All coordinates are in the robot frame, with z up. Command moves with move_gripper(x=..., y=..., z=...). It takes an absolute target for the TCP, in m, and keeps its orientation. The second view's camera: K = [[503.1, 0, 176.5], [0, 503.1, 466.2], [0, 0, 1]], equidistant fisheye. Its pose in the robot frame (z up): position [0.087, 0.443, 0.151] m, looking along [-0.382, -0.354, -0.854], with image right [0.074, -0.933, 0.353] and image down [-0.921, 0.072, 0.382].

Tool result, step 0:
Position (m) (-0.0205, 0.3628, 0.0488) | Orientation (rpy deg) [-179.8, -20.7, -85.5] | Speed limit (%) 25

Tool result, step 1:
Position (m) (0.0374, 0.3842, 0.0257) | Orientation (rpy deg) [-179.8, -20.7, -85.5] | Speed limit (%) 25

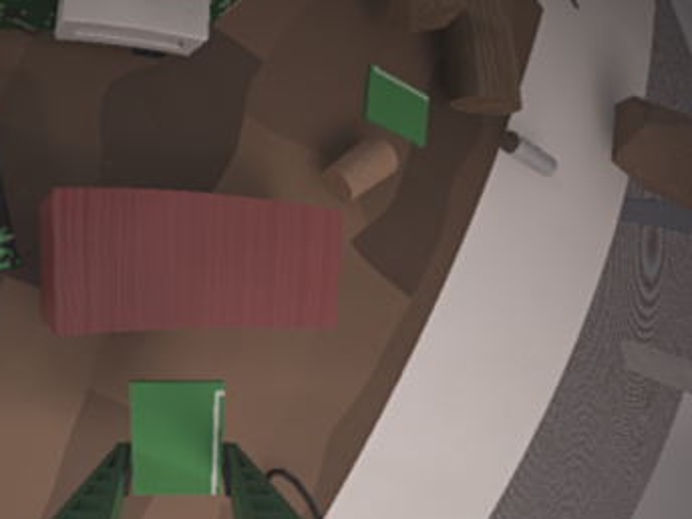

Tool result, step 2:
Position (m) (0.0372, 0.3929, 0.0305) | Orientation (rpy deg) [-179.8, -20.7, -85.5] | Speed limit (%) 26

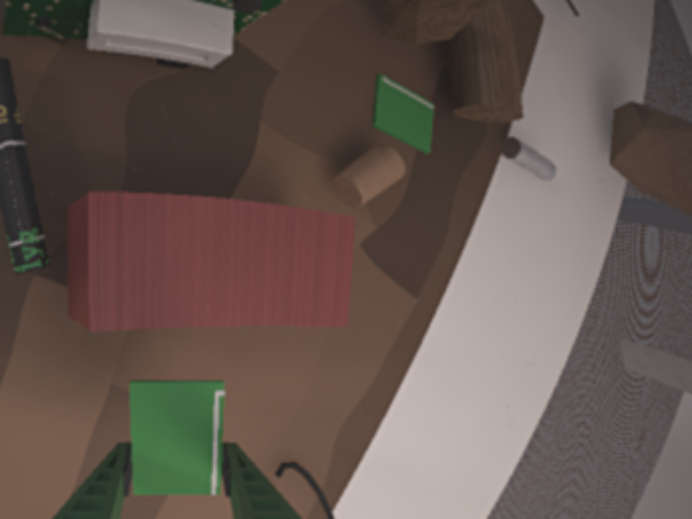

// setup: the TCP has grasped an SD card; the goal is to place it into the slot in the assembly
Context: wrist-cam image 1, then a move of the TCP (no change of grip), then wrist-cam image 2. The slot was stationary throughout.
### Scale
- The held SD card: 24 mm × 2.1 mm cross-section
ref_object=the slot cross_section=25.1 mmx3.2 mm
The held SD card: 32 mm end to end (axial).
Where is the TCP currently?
(0.0372, 0.3929, 0.0305)
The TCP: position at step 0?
(-0.0205, 0.3628, 0.0488)
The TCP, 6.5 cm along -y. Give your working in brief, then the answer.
Now at (0.0372, 0.3929, 0.0305)
Move by (0.0000, -0.0650, 0.0000)
x: 0.0372 + 0.0000 = 0.0372
y: 0.3929 - 0.0650 = 0.3279
z: 0.0305 + 0.0000 = 0.0305
Final answer: move_gripper(x=0.0372, y=0.3279, z=0.0305)
